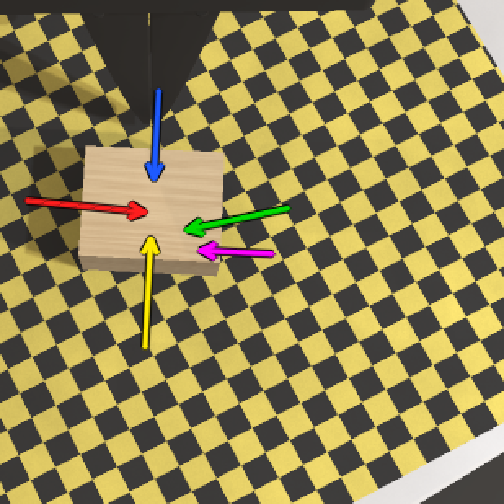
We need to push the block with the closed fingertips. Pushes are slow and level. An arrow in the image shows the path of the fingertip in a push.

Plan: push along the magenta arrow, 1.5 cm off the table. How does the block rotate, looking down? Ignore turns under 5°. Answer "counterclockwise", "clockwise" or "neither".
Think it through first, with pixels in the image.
The push goes from (272, 253) to (200, 250).
In the image, it goes mostly left.
The center of mass is at (152, 212).
The push's line passes below the center of mass.
Pushing left, below the center of mass, turns it clockwise.
Answer: clockwise
